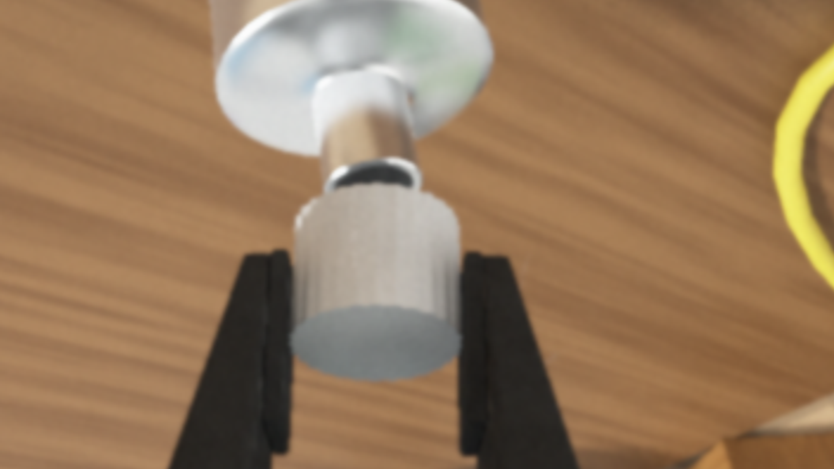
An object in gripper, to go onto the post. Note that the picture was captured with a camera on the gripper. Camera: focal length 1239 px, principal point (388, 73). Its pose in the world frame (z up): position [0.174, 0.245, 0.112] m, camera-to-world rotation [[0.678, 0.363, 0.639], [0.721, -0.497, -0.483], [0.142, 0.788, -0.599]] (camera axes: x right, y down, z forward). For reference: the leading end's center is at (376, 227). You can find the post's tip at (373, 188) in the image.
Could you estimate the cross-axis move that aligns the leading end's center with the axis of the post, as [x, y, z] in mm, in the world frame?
[0.7, -0.1, 0.0]
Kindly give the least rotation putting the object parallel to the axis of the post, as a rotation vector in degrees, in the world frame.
[-5, 6, 0]
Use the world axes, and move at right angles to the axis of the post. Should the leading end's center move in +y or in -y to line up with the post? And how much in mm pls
0.1 mm -y
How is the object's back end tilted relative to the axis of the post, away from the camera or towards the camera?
Towards
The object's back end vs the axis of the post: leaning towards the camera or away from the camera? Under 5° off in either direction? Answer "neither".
neither
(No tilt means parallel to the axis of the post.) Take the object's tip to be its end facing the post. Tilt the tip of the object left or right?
Left
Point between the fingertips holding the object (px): (376, 272)
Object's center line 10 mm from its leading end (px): (376, 313)
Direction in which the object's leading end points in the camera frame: [0.00, -0.79, 0.62]
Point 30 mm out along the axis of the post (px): (416, 455)
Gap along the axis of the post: 5.3 mm
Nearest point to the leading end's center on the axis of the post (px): (380, 230)
